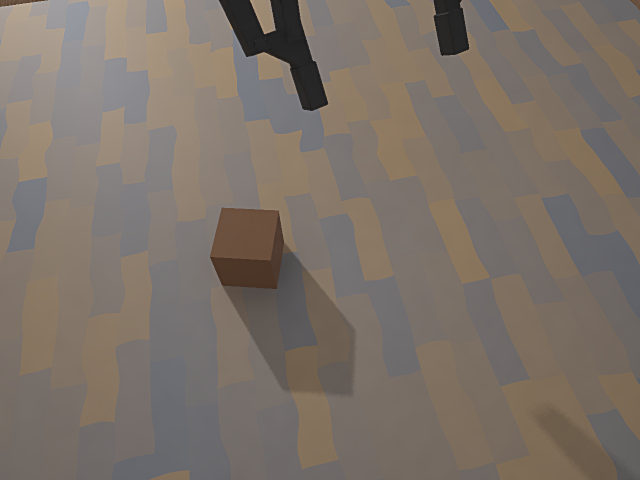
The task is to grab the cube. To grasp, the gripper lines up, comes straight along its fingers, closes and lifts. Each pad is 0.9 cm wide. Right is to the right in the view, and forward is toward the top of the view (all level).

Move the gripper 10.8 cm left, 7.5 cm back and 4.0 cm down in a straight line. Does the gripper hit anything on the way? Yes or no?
Yes
